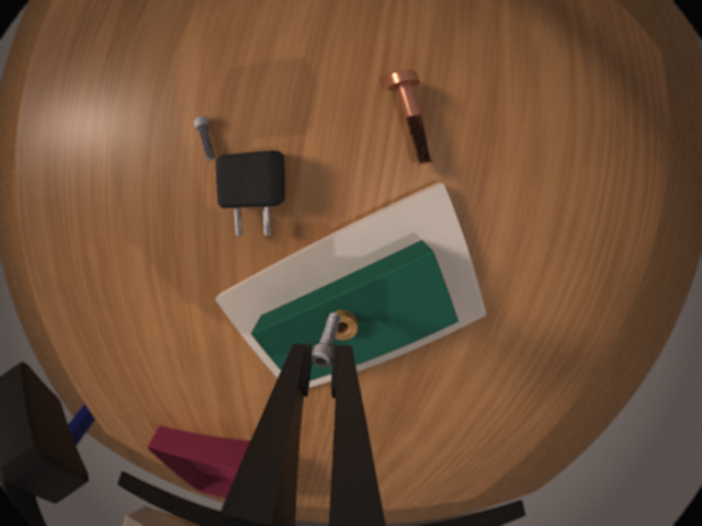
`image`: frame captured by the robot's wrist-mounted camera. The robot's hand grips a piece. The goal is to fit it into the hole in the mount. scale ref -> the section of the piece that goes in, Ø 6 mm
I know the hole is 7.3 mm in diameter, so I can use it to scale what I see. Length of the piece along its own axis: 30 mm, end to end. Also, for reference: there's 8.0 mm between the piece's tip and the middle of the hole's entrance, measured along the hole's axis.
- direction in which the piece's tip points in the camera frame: [0.15, -0.45, 0.88]
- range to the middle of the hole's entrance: 14.2 cm
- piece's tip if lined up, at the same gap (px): (342, 337)
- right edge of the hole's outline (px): (349, 328)

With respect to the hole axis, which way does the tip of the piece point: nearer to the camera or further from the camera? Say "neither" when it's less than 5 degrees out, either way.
nearer

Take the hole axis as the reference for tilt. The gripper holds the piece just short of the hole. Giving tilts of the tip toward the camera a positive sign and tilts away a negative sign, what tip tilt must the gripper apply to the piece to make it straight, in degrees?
-7°
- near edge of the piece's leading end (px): (335, 312)
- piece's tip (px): (334, 317)

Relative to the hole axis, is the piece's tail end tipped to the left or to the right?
left

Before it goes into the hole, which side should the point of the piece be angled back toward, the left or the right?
It should be angled back toward the left.
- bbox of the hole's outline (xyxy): [335, 323, 349, 333]

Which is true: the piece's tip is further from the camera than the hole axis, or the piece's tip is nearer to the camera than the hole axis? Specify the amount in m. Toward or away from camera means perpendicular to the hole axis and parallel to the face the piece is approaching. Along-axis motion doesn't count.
0.0121 m nearer

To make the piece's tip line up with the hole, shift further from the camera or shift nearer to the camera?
further
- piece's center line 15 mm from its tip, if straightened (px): (333, 334)
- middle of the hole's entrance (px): (342, 328)
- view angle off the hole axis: 35 degrees
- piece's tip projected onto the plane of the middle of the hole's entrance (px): (335, 308)
